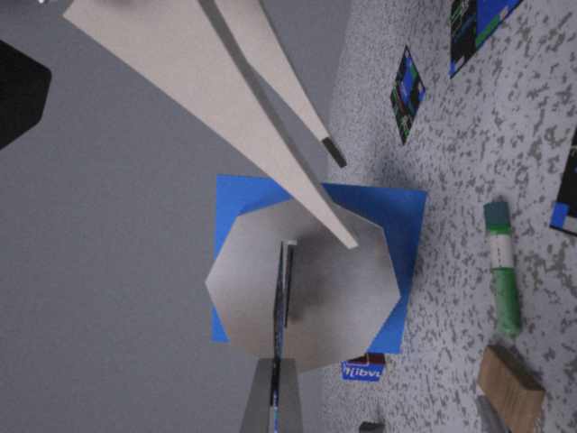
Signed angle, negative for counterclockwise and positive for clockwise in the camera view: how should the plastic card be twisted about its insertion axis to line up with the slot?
5°

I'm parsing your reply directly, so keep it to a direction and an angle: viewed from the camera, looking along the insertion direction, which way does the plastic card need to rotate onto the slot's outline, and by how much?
clockwise 5°

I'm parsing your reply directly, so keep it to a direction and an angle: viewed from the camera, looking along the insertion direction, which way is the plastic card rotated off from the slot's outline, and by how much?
counterclockwise 5°

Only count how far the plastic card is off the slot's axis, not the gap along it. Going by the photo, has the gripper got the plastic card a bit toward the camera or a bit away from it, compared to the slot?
A bit toward the camera, 4.9 mm.

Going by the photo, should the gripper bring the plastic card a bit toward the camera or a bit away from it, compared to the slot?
A bit away from the camera, 4.9 mm.

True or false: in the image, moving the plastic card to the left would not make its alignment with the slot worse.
False

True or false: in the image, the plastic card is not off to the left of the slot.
False
